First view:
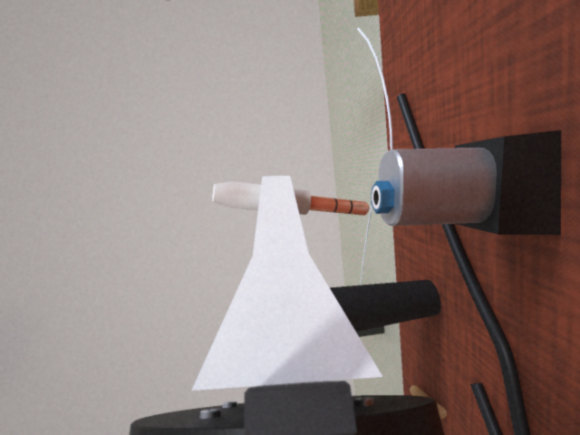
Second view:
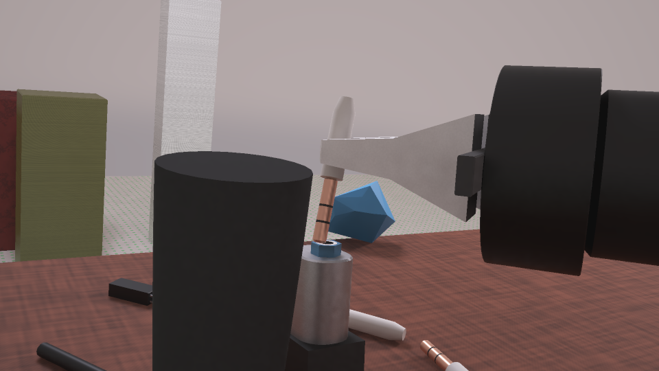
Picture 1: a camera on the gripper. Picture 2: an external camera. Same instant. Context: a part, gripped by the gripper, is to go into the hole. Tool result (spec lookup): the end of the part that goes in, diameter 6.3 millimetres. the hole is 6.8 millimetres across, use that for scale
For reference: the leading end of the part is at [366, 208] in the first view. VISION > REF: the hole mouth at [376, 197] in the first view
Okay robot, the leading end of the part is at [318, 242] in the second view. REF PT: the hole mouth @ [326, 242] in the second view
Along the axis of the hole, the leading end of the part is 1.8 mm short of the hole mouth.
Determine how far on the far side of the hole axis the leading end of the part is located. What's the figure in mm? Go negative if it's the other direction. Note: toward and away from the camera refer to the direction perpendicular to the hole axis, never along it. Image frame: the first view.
8
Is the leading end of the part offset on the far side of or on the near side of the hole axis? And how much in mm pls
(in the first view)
8 mm to the far side
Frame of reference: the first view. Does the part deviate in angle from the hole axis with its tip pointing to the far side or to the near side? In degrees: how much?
15° to the far side
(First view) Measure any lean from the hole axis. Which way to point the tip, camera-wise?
Toward the camera.
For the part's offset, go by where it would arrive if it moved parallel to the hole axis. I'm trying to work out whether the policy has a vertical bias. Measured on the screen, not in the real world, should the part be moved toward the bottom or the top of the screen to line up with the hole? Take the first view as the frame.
Top
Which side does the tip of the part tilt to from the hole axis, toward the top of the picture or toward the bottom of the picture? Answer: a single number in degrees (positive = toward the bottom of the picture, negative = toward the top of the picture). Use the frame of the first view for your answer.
7
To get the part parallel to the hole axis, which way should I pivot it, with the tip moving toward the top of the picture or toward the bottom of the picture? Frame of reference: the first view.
Up
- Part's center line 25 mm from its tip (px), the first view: [316, 203]
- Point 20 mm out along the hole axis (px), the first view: [330, 198]
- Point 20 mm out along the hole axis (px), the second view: [328, 200]
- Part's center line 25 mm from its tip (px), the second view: [329, 189]
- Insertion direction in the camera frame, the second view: [-0.06, 0.99, 0.12]
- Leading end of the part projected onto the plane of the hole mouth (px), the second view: [318, 246]
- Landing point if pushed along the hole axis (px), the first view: [370, 208]
